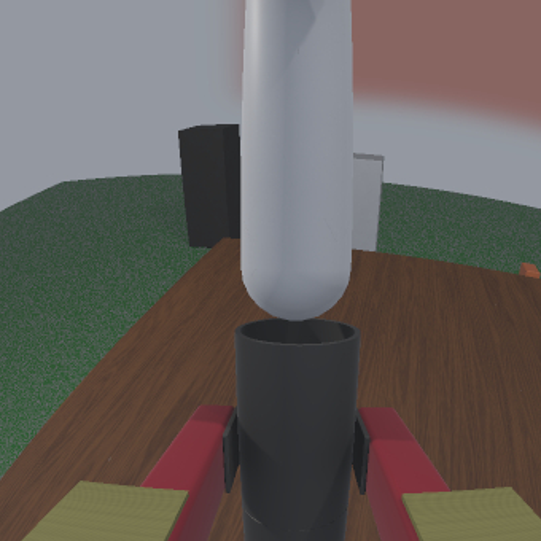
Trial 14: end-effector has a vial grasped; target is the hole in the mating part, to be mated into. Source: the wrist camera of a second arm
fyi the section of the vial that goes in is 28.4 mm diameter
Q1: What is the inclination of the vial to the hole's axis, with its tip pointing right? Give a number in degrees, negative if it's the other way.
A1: 0

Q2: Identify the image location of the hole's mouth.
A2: (297, 329)

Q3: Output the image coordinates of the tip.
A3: (295, 318)

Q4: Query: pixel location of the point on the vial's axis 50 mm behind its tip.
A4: (297, 129)

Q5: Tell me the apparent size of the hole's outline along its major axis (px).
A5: 115 px

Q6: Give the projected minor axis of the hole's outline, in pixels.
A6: 26 px

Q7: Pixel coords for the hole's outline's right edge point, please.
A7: (354, 330)

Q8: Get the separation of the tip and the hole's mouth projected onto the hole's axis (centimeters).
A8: 0.29 cm

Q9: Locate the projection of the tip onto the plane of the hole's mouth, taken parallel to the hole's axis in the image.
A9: (295, 329)

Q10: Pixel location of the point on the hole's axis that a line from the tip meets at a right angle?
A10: (297, 318)
